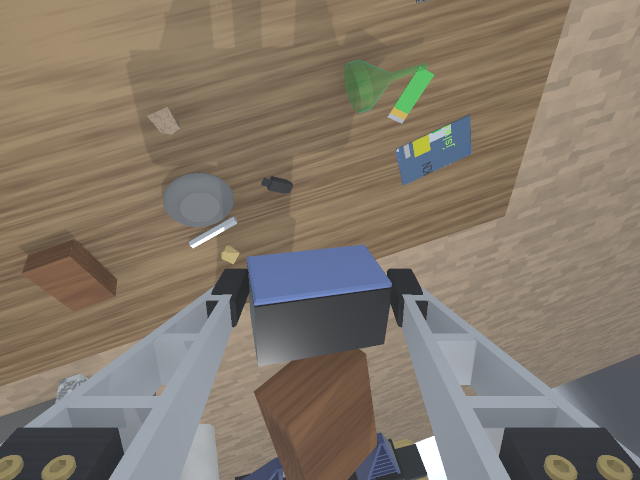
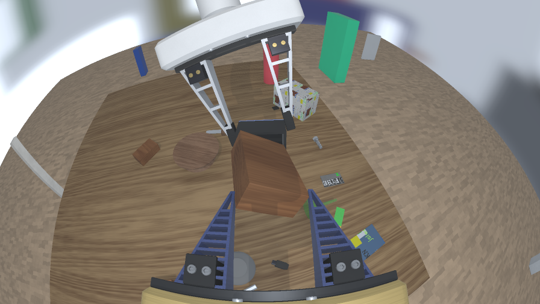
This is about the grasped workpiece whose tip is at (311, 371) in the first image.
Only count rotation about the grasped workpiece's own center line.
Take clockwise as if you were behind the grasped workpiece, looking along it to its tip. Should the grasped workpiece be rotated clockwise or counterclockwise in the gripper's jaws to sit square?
Counterclockwise

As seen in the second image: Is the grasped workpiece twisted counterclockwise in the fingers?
No
